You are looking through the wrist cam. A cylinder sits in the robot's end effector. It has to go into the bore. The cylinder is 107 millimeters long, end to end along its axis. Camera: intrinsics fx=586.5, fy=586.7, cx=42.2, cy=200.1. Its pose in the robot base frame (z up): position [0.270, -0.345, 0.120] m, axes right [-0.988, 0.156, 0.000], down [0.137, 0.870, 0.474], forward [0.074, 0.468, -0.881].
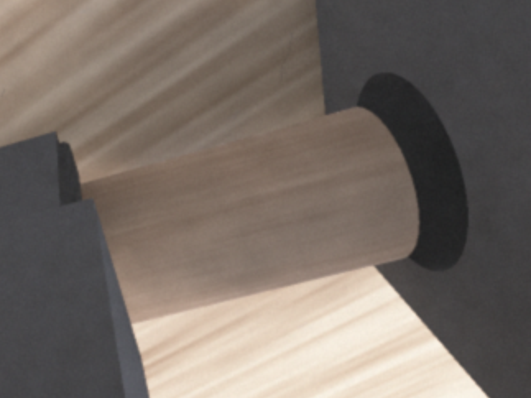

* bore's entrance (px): (403, 172)
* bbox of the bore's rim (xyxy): [355, 72, 468, 271]
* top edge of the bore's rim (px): (372, 76)
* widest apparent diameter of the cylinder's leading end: 158 px
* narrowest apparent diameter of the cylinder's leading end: 66 px
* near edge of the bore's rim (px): (457, 157)
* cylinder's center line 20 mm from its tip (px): (258, 213)
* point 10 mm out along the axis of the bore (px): (338, 188)
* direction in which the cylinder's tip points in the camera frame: [0.96, -0.26, -0.13]
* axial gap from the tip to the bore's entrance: 0.1 cm
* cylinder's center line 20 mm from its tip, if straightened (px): (257, 212)
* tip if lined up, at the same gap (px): (394, 174)
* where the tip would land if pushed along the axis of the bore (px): (381, 180)

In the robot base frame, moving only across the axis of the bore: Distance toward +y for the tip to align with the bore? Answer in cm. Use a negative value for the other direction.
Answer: -0.5

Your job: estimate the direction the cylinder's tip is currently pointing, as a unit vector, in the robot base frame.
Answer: [-0.99, -0.14, -0.01]

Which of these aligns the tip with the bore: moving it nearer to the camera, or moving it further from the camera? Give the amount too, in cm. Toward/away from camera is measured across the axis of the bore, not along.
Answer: nearer, 0.9 cm

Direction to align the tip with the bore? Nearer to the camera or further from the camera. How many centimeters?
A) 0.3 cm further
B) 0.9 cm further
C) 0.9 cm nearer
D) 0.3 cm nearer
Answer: C

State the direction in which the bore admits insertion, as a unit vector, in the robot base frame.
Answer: [-0.99, -0.14, 0.00]

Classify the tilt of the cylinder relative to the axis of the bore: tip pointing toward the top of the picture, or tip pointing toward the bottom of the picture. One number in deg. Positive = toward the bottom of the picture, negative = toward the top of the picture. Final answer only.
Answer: 0

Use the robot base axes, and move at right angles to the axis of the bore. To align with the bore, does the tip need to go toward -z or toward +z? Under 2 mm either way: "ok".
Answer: +z
